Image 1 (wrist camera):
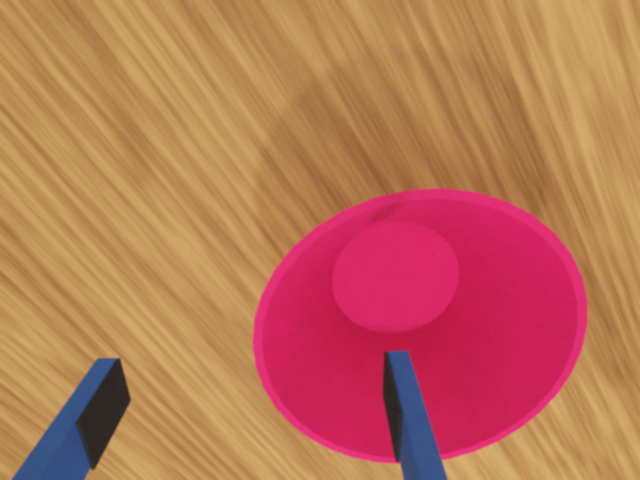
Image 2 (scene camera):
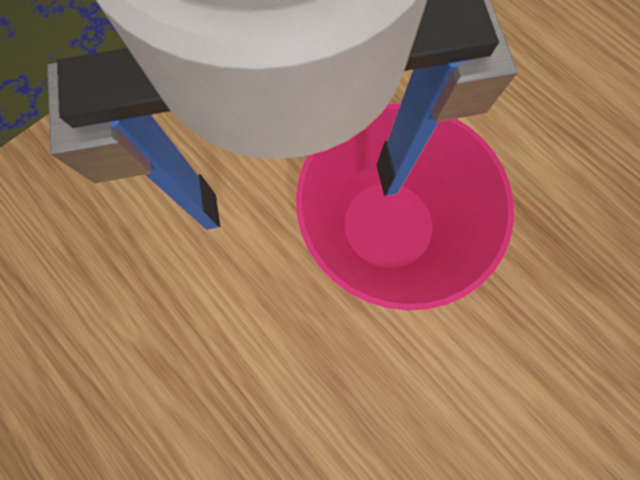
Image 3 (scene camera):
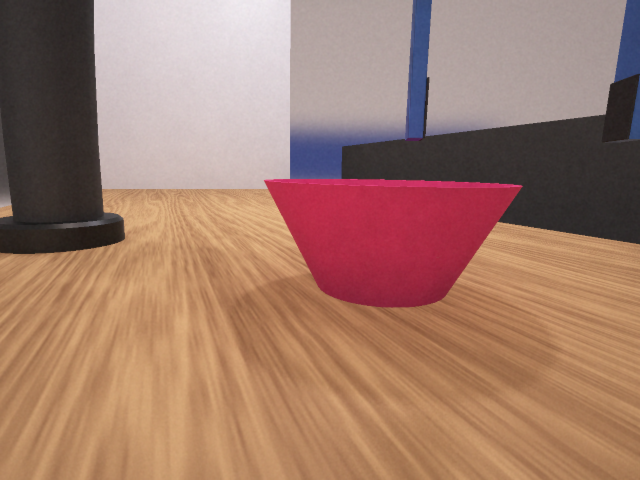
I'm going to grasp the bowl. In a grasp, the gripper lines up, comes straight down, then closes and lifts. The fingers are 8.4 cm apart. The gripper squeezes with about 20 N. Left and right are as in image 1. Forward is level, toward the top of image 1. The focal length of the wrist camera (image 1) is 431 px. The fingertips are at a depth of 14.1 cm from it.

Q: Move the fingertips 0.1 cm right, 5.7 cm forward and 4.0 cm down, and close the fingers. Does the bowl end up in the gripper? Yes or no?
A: No

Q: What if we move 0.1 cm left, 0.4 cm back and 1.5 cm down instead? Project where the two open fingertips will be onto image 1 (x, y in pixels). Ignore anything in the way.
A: (140, 359) and (372, 353)

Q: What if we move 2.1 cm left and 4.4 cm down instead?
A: (119, 306) and (319, 301)
